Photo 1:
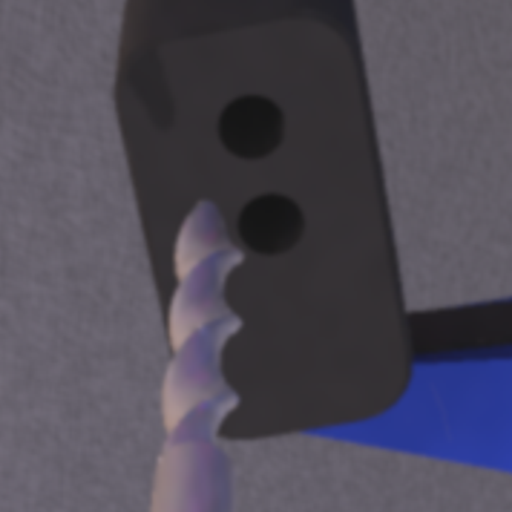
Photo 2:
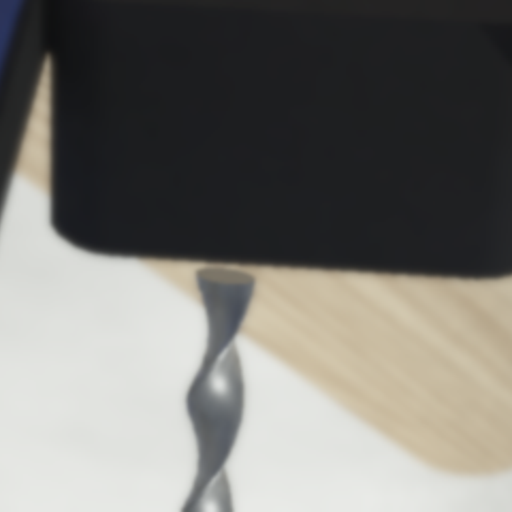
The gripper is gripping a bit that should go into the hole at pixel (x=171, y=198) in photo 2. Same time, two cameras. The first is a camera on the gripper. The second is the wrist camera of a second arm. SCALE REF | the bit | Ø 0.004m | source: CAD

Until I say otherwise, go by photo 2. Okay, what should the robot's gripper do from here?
Swing the bit's rear end 2 degrees to the right, pivoting on its leading end. Shift the bit 3.5 mm to the left and 3.0 mm nearer to the camera. Then push it straight in.

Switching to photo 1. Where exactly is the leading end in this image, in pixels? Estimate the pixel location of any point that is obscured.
[211, 230]

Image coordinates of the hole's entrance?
[251, 127]

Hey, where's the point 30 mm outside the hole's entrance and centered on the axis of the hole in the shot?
[256, 334]

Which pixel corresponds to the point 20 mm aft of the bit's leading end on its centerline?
[202, 365]

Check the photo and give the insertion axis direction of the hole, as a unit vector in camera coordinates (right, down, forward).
[0.06, -0.51, 0.86]

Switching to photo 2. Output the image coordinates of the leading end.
[225, 275]

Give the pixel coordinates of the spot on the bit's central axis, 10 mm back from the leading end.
[214, 405]

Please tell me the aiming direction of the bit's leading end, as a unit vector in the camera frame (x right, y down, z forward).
[0.08, -0.93, -0.35]

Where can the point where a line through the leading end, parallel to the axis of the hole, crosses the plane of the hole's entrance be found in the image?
[229, 174]

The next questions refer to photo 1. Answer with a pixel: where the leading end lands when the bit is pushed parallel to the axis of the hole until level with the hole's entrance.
[211, 185]

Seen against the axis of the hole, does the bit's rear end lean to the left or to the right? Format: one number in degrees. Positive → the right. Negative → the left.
-1
